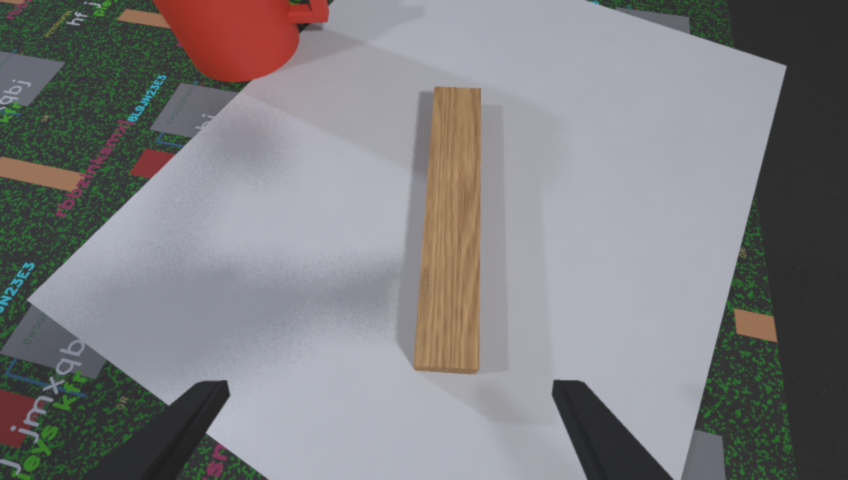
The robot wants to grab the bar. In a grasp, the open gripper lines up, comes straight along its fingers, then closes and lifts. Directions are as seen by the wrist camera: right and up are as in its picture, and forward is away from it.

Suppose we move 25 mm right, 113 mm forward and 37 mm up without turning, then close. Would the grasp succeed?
Yes

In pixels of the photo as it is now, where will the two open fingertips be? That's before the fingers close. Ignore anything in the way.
(375, 242) and (530, 242)

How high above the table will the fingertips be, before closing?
14 mm

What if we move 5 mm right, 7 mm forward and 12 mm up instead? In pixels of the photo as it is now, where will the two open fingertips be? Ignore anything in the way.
(259, 336) and (561, 335)

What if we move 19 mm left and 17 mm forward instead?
(194, 366) and (470, 365)

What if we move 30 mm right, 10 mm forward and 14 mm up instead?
(350, 326) and (645, 325)

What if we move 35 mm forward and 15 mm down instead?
(278, 391) and (519, 391)

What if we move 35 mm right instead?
(362, 388) and (685, 387)

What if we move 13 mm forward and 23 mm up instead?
(250, 292) and (538, 291)

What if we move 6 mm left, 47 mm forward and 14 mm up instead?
(273, 305) and (495, 304)

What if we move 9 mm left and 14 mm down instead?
(194, 440) and (516, 440)
